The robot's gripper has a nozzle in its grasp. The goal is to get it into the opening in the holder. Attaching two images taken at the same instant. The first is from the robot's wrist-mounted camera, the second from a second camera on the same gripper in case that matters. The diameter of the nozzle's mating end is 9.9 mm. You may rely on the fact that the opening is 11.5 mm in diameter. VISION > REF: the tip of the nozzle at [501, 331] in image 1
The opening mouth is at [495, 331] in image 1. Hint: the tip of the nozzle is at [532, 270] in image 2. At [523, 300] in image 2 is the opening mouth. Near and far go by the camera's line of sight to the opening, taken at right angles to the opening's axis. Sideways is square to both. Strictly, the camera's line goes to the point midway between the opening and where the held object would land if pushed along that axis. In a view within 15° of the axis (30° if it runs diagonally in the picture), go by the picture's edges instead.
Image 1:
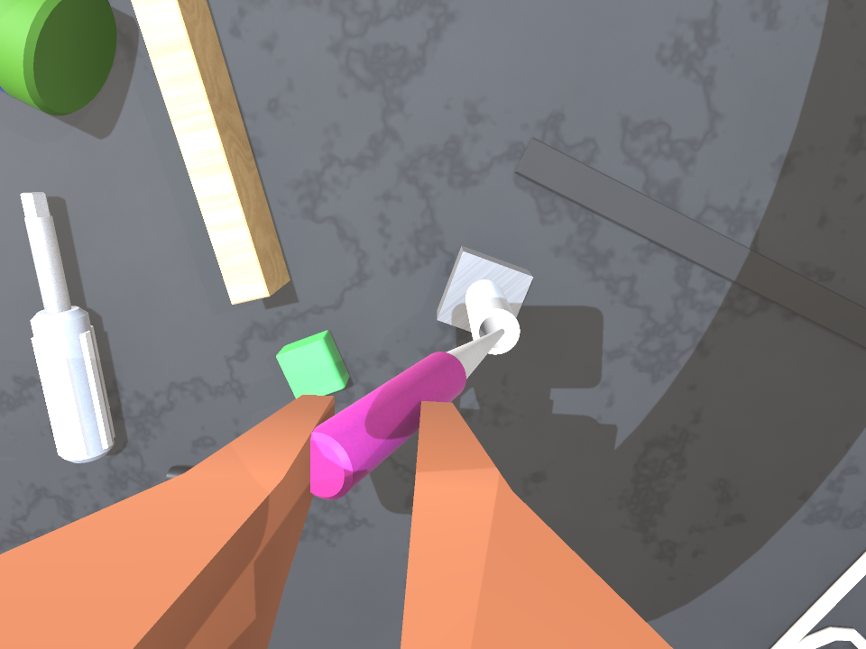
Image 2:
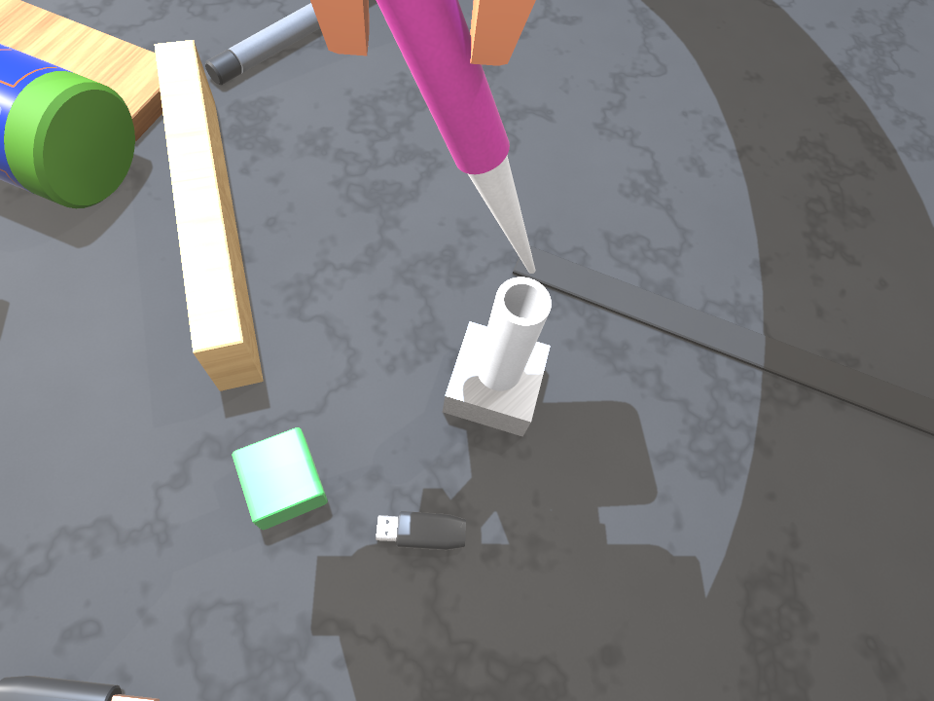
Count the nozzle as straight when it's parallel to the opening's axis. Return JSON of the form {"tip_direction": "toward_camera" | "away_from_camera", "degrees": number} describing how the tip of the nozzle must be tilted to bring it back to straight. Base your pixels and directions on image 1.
{"tip_direction": "toward_camera", "degrees": 11}

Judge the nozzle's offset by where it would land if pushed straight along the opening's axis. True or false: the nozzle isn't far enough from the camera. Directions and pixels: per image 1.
True

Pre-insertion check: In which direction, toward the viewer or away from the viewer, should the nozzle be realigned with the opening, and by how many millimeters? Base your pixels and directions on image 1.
Away from the viewer, 2.8 mm

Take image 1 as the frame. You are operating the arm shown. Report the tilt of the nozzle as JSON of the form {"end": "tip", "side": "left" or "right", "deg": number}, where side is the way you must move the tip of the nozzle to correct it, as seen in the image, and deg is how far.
{"end": "tip", "side": "left", "deg": 22}

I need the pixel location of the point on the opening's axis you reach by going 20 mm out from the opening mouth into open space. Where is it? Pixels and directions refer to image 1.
[502, 350]

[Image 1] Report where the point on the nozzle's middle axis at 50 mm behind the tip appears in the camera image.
[439, 378]

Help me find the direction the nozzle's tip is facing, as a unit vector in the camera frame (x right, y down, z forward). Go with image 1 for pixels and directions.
[0.41, -0.22, 0.88]

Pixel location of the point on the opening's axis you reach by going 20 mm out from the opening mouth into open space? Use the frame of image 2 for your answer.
[537, 261]

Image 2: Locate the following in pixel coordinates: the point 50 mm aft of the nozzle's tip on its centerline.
[478, 143]

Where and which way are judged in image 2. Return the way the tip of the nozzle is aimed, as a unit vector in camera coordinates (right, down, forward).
[0.31, 0.42, 0.85]

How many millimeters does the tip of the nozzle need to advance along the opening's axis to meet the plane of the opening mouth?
10.7 mm

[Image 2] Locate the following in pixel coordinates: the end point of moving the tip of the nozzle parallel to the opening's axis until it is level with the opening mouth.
[525, 291]

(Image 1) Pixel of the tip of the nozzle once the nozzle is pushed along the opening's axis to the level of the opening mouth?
[498, 322]
